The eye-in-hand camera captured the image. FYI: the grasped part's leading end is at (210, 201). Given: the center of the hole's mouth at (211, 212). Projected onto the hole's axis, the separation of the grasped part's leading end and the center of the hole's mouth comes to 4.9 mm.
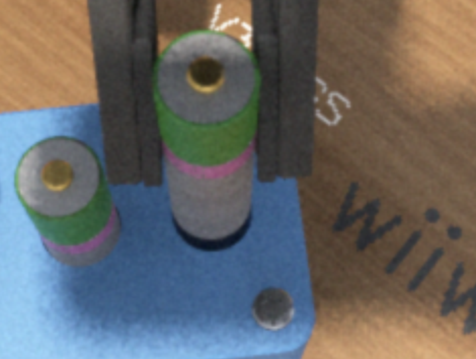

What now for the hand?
It's lined up and straight, so guide it straight in.

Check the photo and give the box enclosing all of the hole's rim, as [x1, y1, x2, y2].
[171, 173, 252, 251]

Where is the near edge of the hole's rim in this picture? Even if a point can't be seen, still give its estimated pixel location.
(213, 251)

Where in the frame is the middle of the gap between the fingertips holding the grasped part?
(208, 146)

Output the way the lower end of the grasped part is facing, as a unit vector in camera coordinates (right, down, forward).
[0.00, 0.34, 0.94]

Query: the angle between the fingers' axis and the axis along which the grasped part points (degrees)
30.9°

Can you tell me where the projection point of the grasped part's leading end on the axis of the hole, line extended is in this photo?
(211, 202)
